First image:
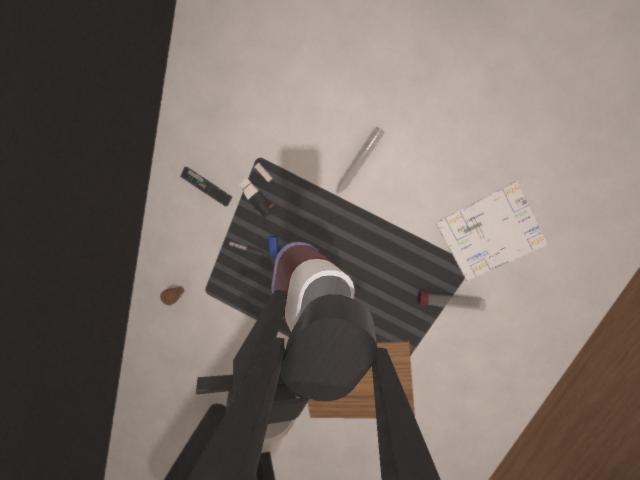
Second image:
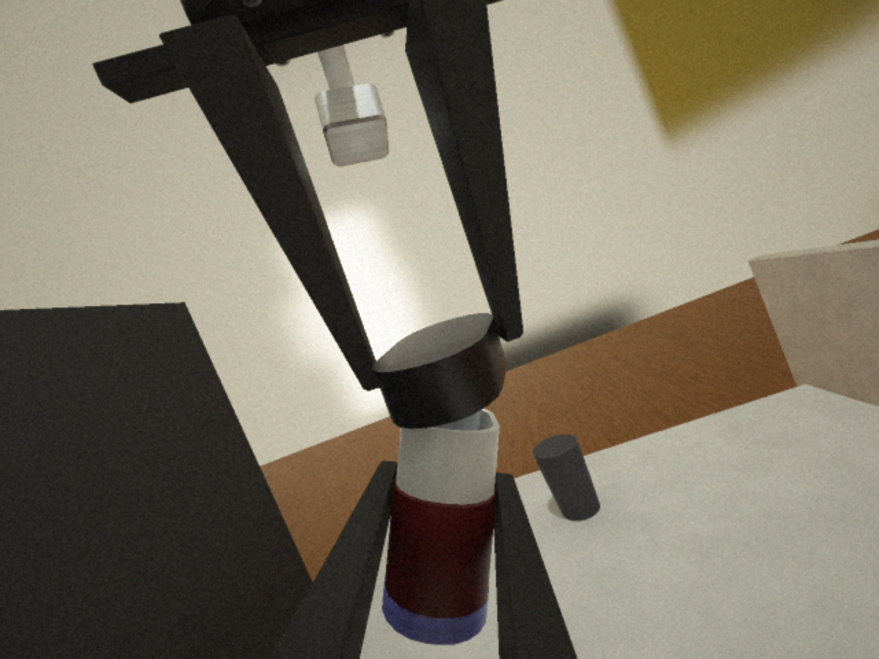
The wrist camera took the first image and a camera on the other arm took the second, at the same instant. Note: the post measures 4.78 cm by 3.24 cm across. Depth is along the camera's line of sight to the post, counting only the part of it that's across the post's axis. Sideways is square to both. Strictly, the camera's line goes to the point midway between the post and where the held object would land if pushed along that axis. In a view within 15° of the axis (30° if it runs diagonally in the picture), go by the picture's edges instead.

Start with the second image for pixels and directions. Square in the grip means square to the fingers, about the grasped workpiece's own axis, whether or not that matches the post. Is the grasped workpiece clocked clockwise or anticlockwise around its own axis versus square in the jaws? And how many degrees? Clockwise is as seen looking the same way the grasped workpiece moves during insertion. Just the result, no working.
Clockwise, 23 degrees
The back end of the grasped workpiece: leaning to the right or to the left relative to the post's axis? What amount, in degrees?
Left, 22 degrees
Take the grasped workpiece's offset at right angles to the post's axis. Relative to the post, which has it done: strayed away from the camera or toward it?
toward
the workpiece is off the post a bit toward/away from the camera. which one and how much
toward, 8 mm
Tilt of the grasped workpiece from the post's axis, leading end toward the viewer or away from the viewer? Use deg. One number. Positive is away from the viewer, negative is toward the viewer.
15
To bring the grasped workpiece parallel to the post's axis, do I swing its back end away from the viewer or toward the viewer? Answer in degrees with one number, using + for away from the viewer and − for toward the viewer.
15
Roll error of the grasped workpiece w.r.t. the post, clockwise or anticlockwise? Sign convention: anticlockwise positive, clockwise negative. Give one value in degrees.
-14
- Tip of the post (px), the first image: (324, 311)
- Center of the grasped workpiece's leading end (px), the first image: (329, 335)
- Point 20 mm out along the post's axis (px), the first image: (339, 331)
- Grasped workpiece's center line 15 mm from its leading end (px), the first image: (327, 358)
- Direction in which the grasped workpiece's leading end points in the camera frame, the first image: [0.08, -0.39, 0.92]
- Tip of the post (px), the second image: (450, 415)
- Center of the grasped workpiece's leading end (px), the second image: (452, 387)
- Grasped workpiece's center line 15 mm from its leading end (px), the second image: (438, 346)
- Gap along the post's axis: 11 mm
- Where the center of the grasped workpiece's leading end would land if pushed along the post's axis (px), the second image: (449, 419)
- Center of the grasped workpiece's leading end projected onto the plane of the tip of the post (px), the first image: (321, 324)
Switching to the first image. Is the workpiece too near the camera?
No
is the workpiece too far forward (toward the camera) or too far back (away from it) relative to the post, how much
too far back, 5 mm
